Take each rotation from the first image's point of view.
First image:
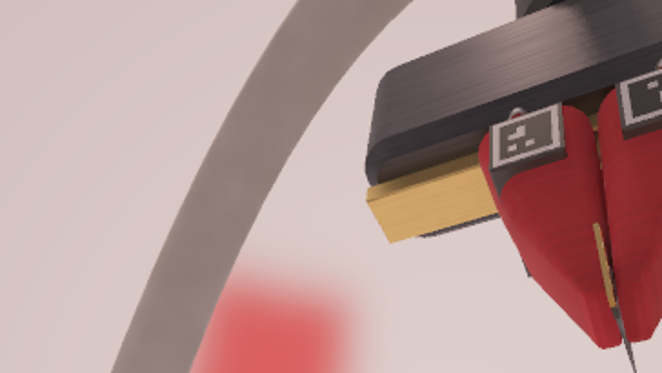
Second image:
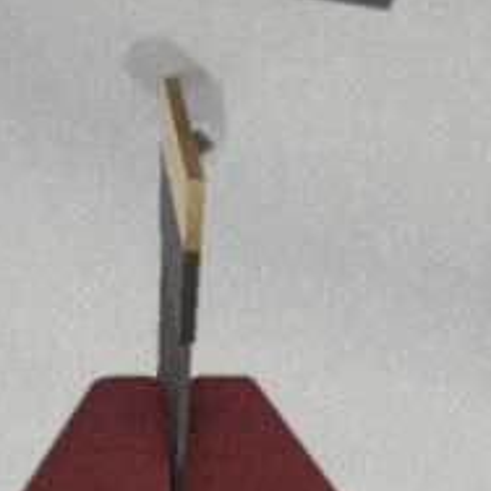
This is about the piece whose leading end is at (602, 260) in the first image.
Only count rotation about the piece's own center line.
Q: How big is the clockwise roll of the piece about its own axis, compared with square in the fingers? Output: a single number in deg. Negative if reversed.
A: -2.8
